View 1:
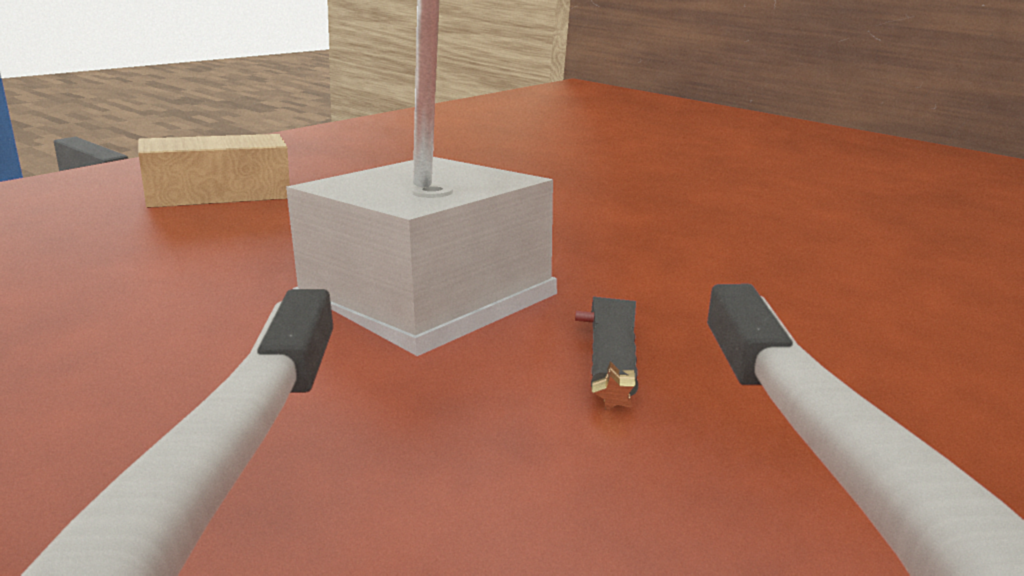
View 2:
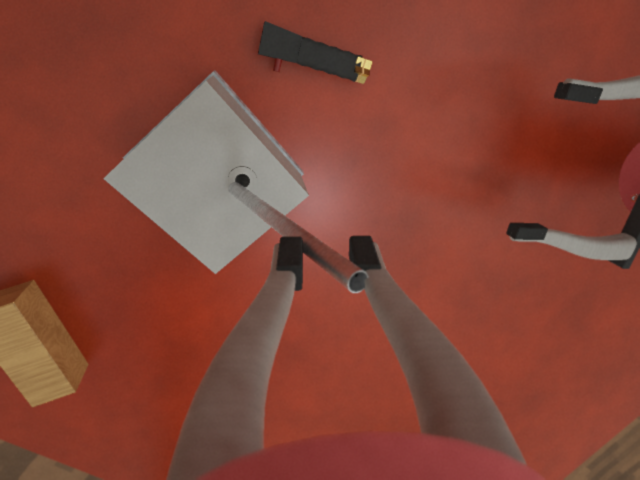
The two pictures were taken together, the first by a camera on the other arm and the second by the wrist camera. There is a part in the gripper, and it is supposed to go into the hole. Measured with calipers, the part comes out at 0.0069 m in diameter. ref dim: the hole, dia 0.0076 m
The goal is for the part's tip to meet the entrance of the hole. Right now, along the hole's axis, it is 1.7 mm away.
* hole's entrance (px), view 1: (432, 188)
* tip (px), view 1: (422, 182)
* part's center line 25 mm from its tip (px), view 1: (424, 120)
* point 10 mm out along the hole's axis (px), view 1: (431, 161)
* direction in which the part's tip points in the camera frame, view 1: [-0.10, 0.76, 0.64]
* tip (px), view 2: (234, 188)
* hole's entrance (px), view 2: (242, 180)
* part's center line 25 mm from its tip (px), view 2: (251, 201)
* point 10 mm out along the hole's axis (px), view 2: (242, 187)
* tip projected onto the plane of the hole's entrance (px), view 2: (235, 187)
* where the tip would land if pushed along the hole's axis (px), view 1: (422, 186)
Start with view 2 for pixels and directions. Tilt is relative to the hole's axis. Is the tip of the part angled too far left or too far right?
Too far left
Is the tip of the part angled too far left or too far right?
Too far left
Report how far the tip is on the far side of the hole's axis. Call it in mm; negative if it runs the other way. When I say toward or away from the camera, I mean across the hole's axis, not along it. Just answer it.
4.0
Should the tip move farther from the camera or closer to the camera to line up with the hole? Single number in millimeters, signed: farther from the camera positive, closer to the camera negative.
-4.0
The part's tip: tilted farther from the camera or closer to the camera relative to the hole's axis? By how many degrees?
6° farther
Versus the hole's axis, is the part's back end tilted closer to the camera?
yes
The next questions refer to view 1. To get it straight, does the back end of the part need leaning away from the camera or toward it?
Away from the camera
